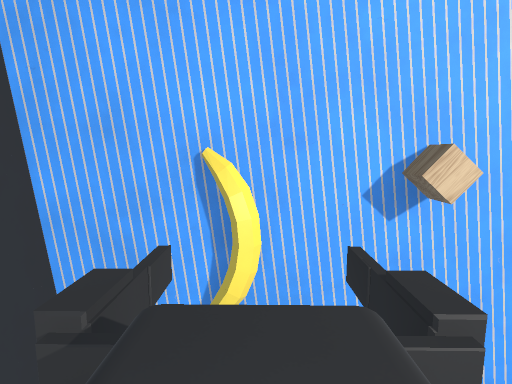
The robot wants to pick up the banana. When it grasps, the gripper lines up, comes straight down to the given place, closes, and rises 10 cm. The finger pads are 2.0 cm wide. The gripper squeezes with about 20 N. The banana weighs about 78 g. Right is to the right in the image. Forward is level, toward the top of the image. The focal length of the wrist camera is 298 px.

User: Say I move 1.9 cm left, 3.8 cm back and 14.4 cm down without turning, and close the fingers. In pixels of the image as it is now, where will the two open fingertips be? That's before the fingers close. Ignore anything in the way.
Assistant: [195, 247] and [285, 247]

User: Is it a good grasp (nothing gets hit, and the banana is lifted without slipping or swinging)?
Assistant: Yes.

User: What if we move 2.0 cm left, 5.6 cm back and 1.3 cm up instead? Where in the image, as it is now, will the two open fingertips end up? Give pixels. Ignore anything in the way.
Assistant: [130, 374] and [310, 376]

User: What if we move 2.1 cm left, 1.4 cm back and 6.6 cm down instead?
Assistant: [170, 247] and [293, 248]

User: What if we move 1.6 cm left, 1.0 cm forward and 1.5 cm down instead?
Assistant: [151, 236] and [312, 237]

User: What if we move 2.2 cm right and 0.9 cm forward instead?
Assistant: [211, 245] and [388, 246]

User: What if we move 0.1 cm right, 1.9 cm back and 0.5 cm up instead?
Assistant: [171, 300] and [350, 301]

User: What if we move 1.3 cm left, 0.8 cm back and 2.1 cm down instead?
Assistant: [160, 263] and [314, 264]

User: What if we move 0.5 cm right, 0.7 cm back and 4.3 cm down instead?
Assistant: [198, 248] and [336, 249]
